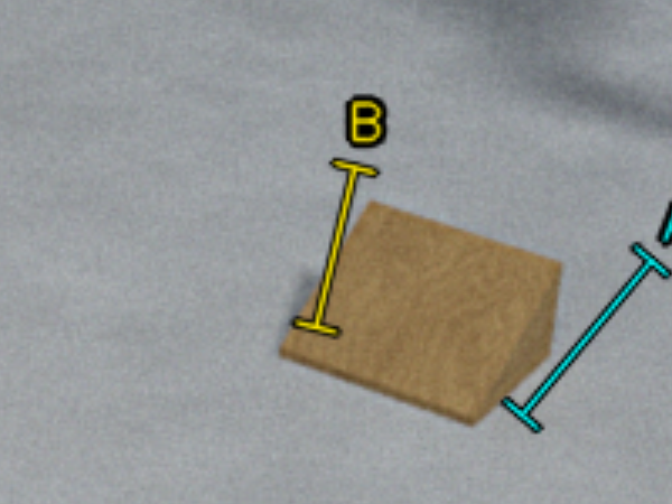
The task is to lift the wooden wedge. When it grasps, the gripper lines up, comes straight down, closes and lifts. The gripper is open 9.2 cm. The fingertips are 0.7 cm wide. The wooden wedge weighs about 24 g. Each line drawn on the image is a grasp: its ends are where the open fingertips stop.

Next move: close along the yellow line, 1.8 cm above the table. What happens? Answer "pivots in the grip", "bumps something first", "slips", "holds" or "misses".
slips
